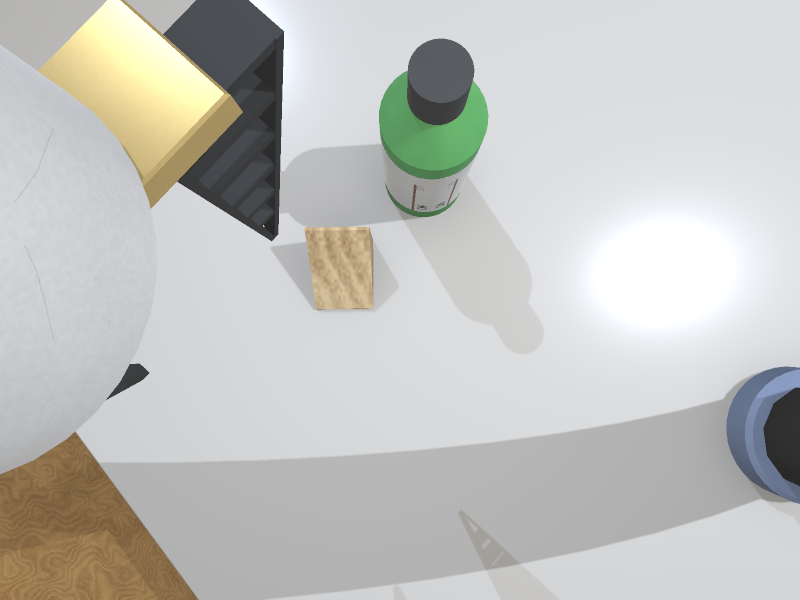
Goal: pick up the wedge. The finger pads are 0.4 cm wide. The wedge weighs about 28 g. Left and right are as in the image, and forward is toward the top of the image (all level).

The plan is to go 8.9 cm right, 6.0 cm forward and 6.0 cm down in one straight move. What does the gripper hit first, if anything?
Nothing
